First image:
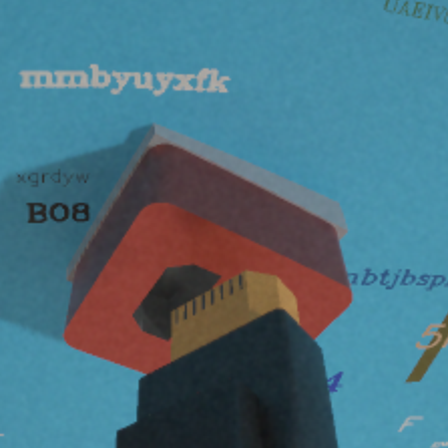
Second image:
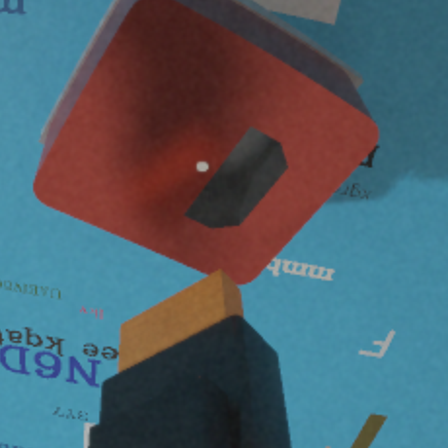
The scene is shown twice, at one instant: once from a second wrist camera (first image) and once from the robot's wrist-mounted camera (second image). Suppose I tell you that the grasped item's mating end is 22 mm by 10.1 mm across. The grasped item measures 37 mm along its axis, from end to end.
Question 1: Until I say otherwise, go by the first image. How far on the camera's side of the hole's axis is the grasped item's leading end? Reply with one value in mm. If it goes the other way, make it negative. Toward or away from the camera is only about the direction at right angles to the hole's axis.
15.6

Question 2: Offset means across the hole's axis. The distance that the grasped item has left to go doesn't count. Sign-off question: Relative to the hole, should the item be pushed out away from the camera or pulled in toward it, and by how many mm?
Out away from the camera, 15.6 mm

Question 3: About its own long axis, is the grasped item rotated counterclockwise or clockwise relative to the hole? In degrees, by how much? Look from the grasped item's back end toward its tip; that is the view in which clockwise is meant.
clockwise, 22°

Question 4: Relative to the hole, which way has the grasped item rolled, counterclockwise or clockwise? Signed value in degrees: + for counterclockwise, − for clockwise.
-22
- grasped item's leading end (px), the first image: (225, 307)
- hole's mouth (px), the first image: (171, 301)
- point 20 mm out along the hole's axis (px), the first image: (169, 377)
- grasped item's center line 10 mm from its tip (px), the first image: (227, 351)
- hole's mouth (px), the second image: (240, 185)
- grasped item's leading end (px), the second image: (185, 312)
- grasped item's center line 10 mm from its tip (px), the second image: (187, 355)
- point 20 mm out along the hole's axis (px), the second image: (251, 256)
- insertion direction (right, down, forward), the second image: [0.00, -0.74, 0.68]
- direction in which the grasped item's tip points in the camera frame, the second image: [0.00, -0.74, 0.68]
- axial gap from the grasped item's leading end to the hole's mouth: 17.2 mm
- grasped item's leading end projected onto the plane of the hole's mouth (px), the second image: (183, 250)
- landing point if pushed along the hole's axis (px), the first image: (222, 242)
